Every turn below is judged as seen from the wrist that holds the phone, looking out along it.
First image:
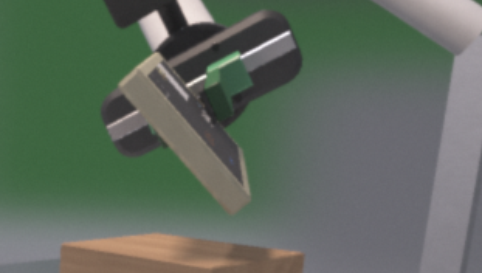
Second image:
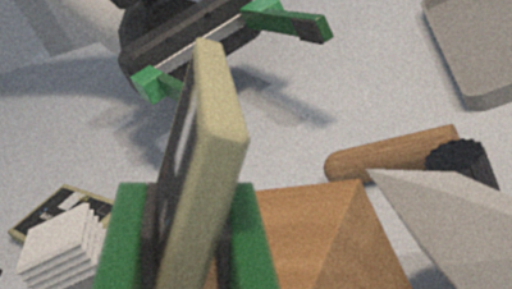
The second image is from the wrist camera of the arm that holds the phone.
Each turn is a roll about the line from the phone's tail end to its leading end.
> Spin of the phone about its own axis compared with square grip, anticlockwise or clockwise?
Clockwise
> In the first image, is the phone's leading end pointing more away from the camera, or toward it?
Toward
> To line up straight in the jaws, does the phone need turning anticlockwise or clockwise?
Anticlockwise
